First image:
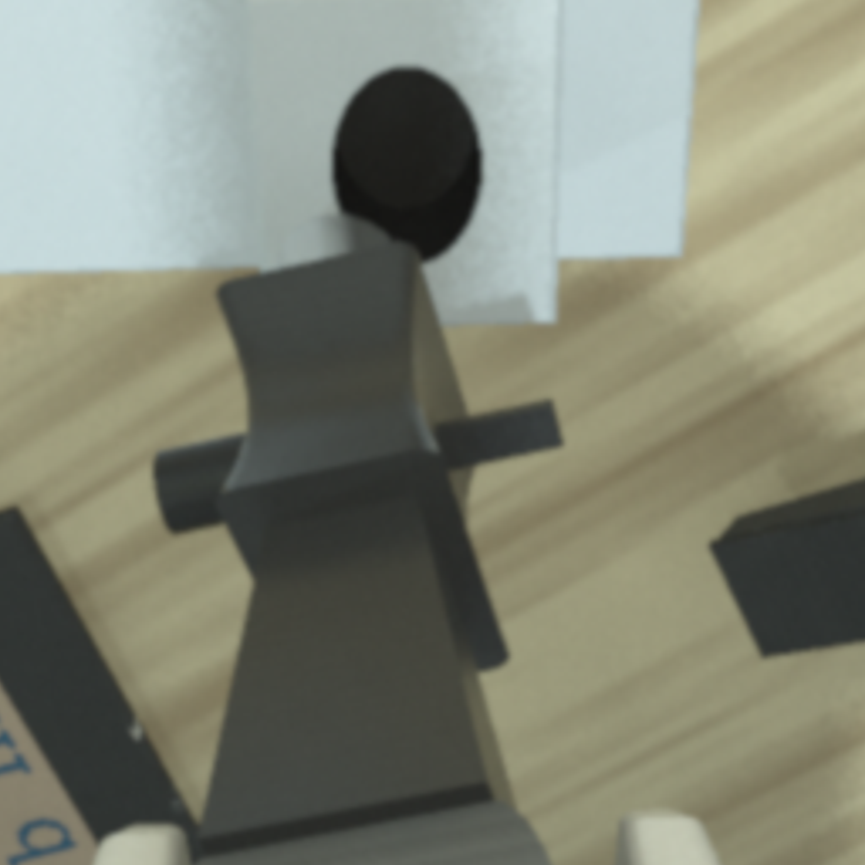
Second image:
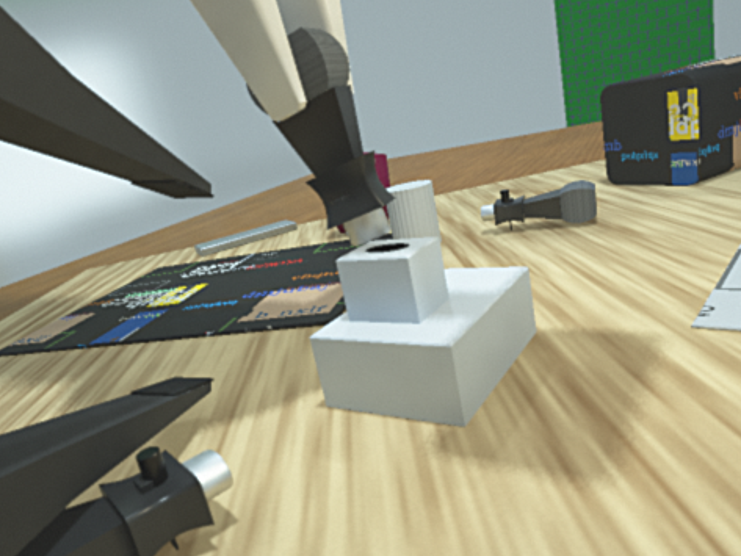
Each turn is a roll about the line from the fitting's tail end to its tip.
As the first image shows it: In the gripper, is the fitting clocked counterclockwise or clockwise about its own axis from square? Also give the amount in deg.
12° counterclockwise
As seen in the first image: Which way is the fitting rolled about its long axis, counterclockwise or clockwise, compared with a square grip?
Counterclockwise
